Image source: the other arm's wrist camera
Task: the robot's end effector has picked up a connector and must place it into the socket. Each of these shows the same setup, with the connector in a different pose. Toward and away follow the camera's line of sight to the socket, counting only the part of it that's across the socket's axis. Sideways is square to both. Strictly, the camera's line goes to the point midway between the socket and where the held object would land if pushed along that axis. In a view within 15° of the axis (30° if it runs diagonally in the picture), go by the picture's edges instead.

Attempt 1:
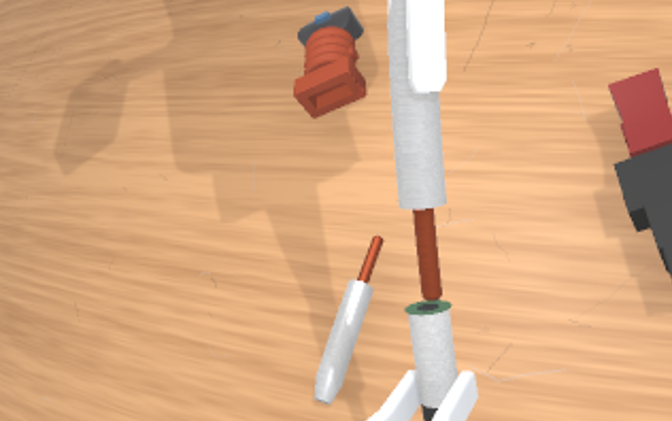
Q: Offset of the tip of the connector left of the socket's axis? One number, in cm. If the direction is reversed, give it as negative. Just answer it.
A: -0.11

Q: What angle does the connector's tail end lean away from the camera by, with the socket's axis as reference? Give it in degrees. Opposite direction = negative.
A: 0

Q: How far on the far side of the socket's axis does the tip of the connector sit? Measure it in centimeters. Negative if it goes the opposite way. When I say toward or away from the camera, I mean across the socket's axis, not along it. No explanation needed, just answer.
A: 0.03

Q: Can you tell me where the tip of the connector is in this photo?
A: (432,298)

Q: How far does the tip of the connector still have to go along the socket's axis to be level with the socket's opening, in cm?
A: 0.15 cm

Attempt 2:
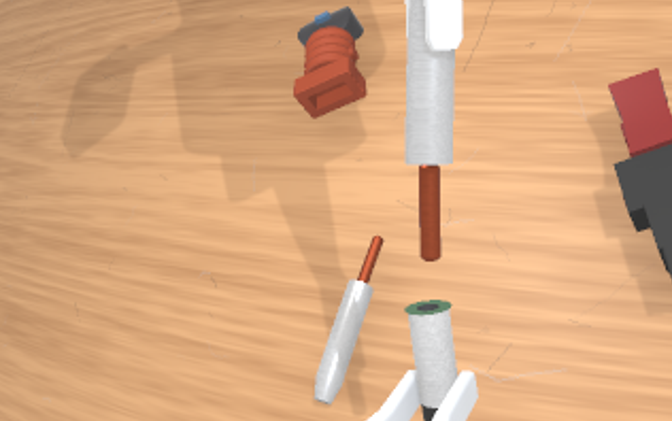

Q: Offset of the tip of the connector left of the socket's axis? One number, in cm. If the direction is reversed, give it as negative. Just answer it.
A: -0.15

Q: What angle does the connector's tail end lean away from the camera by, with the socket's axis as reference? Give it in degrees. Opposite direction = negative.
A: 3

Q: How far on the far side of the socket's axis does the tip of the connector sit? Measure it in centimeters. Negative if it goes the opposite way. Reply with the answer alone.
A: 0.05

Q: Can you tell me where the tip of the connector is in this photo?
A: (430,260)

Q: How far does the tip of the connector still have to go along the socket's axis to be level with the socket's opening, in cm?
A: 0.90 cm

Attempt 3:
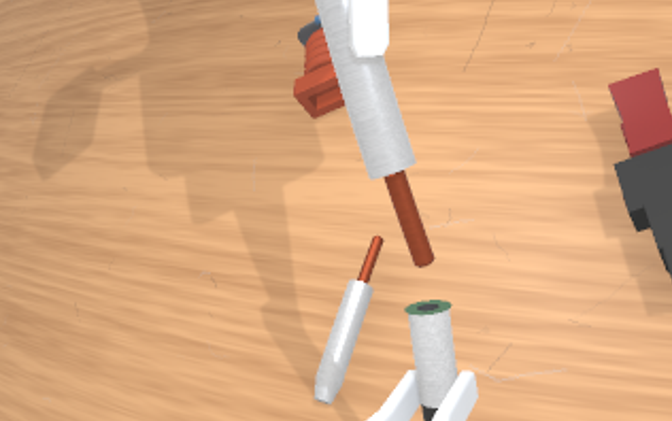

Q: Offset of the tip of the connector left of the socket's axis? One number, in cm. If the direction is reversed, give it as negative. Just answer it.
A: -0.05

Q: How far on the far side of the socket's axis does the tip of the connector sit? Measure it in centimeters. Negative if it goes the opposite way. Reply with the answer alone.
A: -0.43

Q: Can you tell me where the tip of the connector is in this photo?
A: (425,264)

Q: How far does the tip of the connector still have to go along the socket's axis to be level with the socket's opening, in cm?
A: 0.94 cm

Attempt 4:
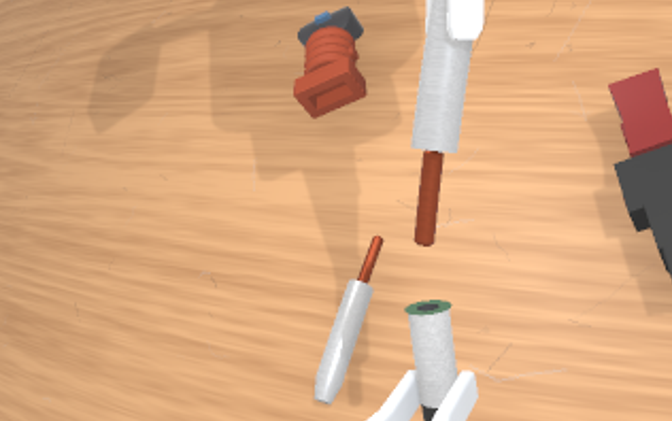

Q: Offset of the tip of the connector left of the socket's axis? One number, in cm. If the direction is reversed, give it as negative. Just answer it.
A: -0.05

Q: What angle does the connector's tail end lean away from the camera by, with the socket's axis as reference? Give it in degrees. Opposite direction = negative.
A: 3

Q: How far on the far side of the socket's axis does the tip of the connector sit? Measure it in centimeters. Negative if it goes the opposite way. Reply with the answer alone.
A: 0.28

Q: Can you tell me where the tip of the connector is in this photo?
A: (423,245)

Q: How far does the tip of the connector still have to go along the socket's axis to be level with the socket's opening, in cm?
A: 1.15 cm

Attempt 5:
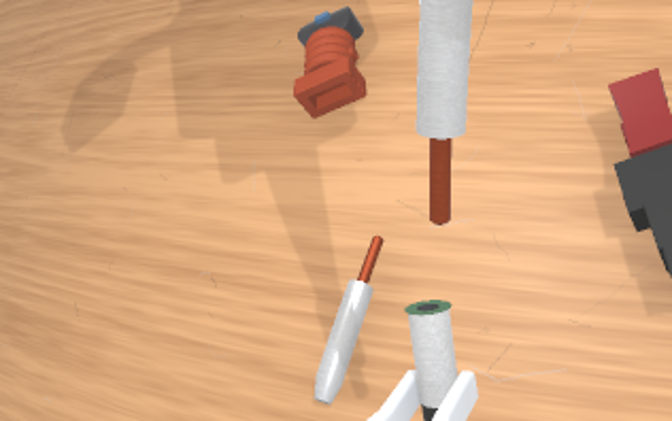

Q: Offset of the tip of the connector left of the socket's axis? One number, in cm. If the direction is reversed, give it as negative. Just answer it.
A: -0.40

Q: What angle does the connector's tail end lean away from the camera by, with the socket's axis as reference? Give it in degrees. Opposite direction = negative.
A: -15

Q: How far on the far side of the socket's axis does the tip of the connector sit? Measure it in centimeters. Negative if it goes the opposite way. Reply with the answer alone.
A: 0.09

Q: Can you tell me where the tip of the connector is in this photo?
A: (439,221)

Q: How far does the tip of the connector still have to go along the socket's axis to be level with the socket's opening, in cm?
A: 1.60 cm

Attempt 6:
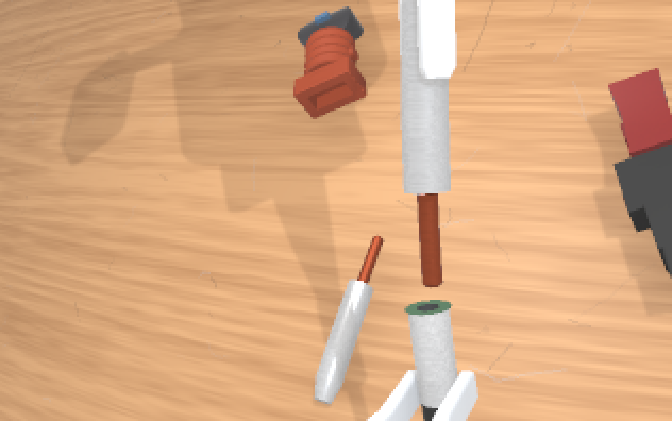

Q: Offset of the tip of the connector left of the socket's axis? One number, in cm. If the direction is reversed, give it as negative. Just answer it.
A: -0.14

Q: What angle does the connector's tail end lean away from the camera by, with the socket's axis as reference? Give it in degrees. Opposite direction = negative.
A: 2

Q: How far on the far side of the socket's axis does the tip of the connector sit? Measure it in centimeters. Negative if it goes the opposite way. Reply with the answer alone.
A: 0.08

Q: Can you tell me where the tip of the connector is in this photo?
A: (432,285)

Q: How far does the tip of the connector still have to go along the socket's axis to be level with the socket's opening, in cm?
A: 0.39 cm

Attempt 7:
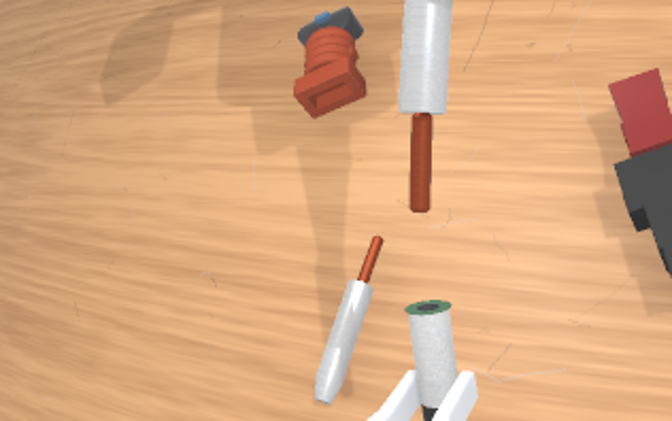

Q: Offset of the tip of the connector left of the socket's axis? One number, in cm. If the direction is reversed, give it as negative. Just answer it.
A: -0.04

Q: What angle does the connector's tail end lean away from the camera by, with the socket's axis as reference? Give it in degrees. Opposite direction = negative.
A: 6

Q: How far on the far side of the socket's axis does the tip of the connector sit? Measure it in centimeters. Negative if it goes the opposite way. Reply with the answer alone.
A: -0.10

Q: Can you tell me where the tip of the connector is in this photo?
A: (420,212)

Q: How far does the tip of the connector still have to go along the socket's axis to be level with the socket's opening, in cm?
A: 1.85 cm

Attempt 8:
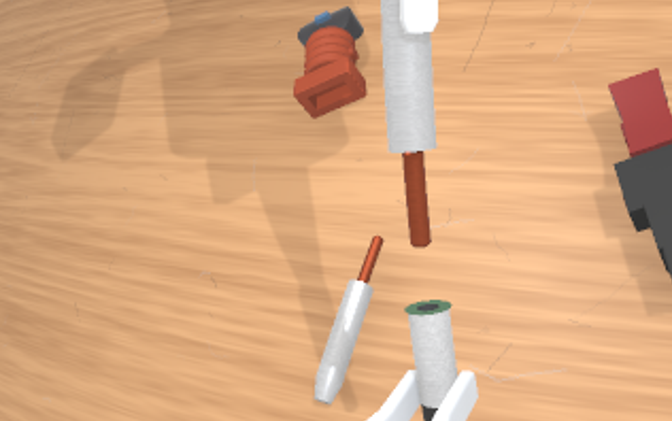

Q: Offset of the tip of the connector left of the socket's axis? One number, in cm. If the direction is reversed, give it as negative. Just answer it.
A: 0.00

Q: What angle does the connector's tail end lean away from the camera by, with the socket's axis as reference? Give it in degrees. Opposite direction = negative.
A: 0

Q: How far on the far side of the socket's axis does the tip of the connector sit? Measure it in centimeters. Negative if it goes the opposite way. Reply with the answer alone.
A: 0.00

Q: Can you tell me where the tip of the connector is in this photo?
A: (421,246)

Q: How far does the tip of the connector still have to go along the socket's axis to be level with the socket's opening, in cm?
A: 1.19 cm
